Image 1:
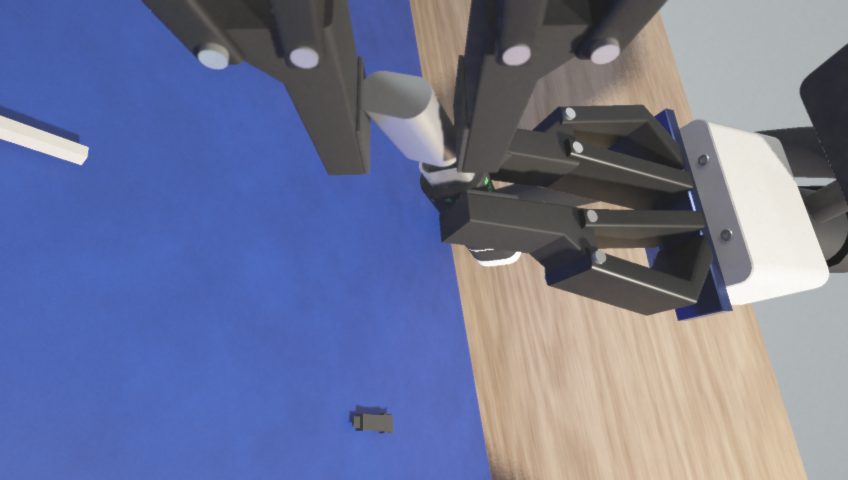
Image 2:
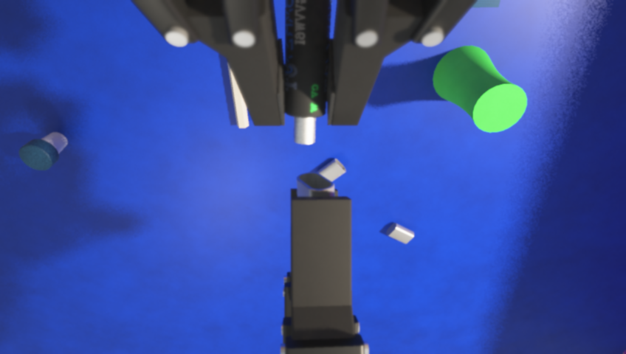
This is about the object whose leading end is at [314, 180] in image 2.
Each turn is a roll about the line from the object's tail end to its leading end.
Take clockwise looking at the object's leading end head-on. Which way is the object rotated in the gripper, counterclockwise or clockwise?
Counterclockwise
